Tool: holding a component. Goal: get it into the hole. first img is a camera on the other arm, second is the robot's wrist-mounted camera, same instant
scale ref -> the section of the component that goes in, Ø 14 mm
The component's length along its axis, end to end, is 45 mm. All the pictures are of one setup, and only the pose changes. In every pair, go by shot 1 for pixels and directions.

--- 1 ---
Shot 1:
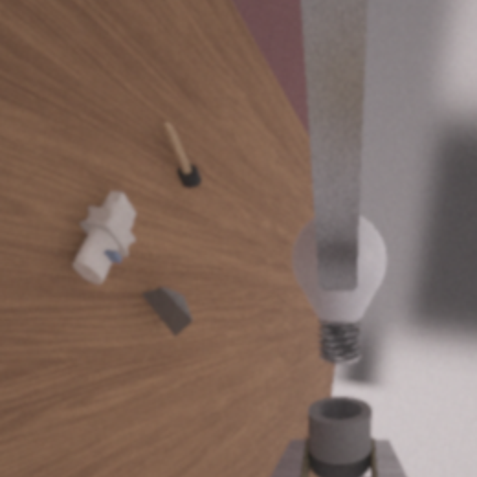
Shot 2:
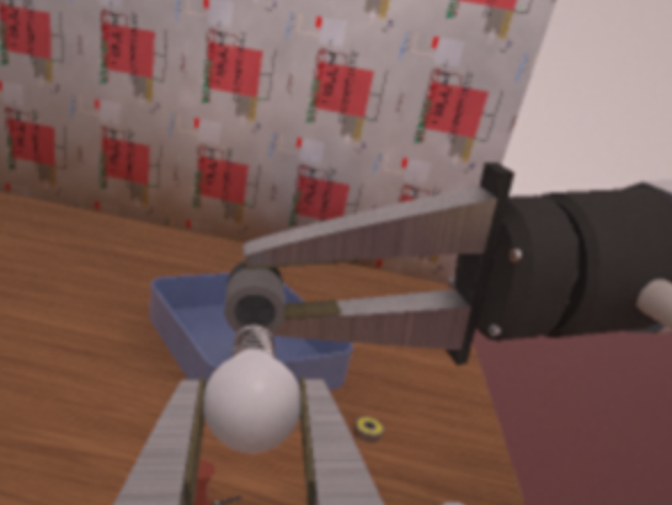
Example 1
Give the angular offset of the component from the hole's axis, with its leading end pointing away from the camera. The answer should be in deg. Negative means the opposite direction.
0

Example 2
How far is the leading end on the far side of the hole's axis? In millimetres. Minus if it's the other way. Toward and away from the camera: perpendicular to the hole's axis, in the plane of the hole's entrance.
0.0

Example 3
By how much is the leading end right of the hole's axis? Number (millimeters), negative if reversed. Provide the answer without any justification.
0.0

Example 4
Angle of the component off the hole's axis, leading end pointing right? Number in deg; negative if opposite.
0
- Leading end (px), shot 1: (339, 357)
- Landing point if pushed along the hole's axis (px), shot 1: (340, 409)

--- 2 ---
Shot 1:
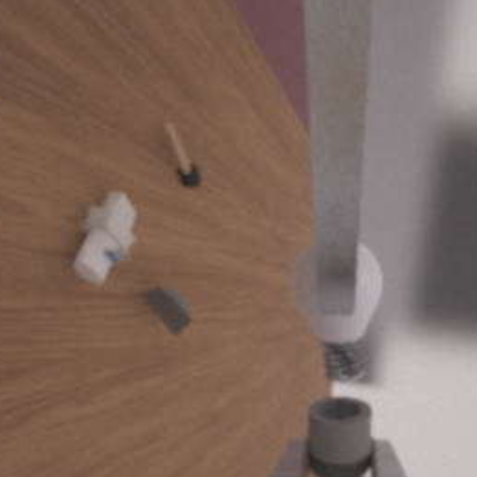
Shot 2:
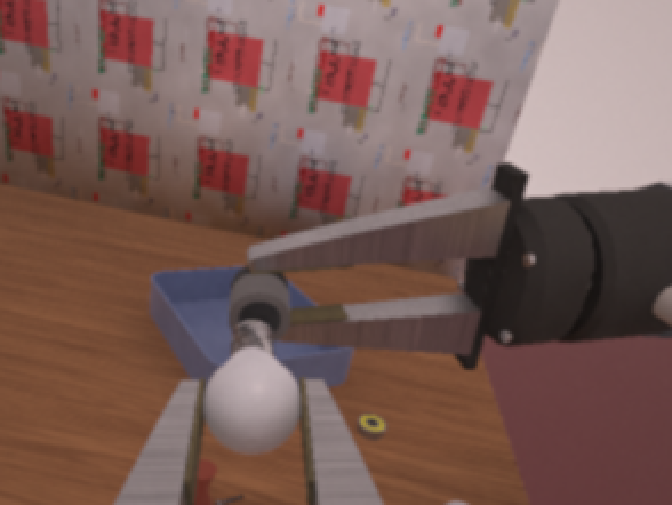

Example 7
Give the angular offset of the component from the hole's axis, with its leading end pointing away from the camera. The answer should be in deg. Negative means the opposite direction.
1

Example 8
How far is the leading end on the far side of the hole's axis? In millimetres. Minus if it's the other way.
2.3

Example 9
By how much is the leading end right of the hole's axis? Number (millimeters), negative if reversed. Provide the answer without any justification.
1.7

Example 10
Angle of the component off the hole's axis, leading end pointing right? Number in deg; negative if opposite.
5
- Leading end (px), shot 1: (344, 374)
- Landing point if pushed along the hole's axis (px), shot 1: (344, 406)

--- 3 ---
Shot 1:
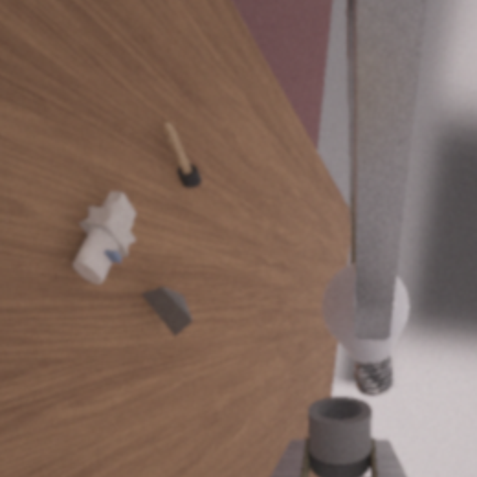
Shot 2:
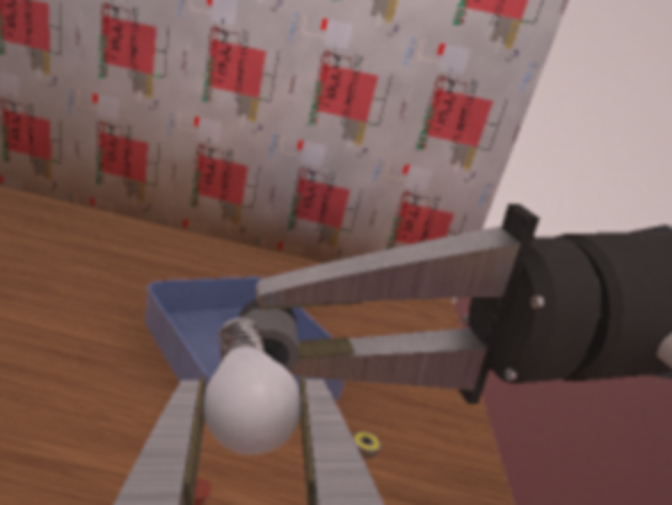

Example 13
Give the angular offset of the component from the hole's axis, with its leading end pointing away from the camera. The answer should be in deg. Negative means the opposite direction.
10

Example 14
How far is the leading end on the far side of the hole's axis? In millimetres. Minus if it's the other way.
10.2

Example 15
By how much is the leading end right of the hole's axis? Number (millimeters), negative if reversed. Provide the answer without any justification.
12.4

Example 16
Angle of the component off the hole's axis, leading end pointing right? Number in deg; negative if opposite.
8
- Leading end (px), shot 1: (375, 386)
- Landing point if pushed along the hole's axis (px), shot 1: (374, 397)

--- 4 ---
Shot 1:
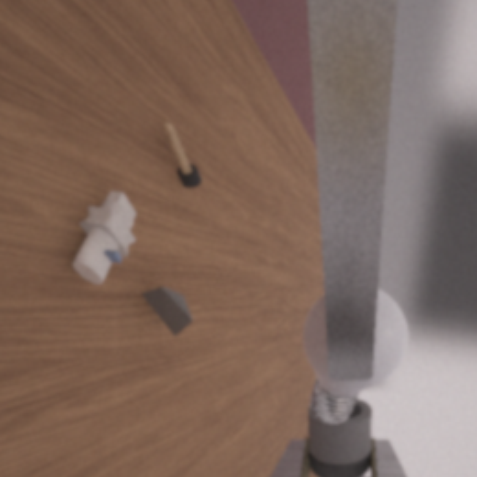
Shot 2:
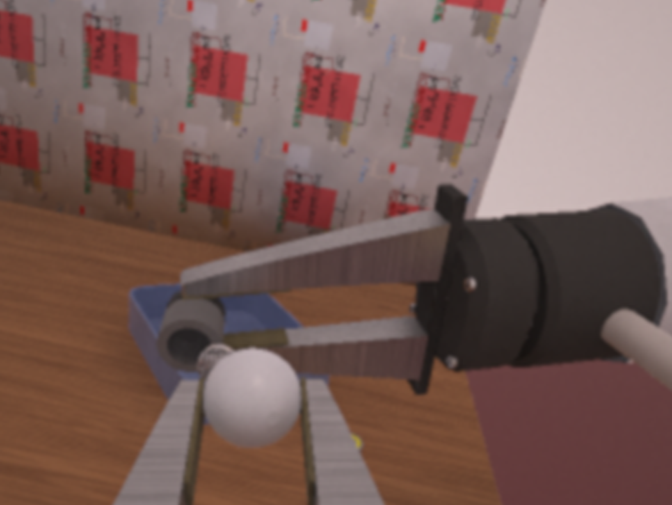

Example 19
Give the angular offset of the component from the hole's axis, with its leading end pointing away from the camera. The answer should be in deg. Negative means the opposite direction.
26

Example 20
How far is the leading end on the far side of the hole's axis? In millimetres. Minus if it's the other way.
-9.3

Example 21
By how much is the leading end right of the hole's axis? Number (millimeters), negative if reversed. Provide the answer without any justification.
-3.2

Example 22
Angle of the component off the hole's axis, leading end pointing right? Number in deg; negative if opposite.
-13
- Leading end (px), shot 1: (330, 407)
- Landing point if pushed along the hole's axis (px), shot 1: (330, 422)
